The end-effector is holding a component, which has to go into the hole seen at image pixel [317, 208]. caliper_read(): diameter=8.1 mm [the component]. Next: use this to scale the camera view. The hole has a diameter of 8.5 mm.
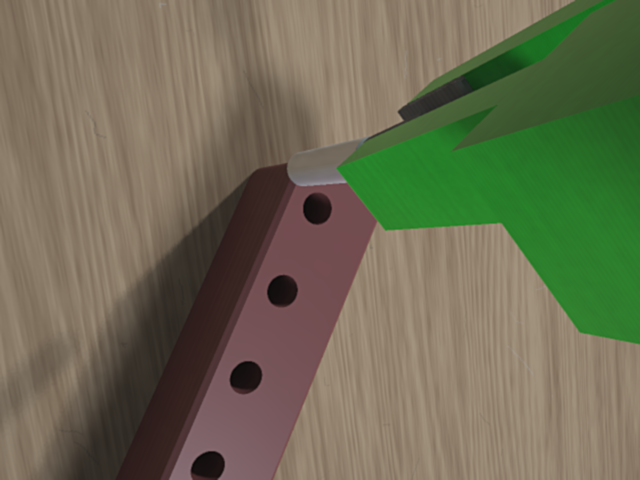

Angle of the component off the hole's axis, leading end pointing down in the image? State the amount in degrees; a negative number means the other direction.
0
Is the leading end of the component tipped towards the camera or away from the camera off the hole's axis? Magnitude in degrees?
0°
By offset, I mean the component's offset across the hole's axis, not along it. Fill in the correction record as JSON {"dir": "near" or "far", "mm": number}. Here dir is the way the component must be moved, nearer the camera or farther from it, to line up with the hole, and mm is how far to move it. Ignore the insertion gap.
{"dir": "far", "mm": 7.3}
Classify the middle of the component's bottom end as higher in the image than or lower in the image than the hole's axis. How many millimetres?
Higher, 10.0 mm
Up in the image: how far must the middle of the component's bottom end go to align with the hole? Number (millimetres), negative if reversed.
-10.0
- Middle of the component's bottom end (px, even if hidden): [301, 169]
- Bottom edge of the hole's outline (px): [318, 224]
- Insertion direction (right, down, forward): [-0.45, -0.07, 0.89]
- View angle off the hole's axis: 26°
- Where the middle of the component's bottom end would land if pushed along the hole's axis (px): [289, 170]
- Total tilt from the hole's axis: 0°
